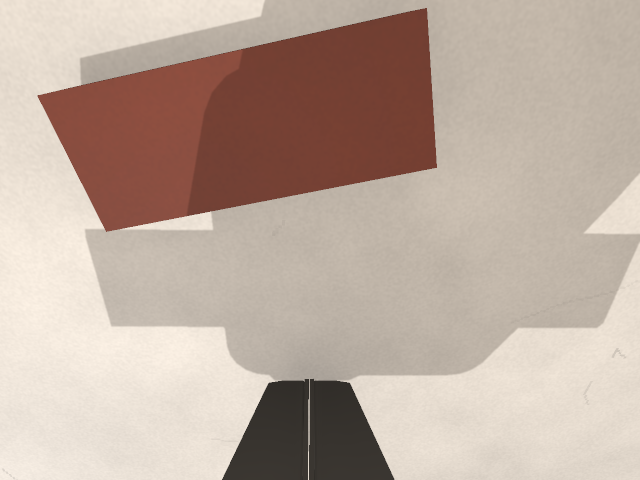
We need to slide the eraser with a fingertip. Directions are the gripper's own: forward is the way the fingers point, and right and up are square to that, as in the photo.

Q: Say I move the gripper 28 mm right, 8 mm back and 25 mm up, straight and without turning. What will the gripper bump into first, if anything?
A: Nothing
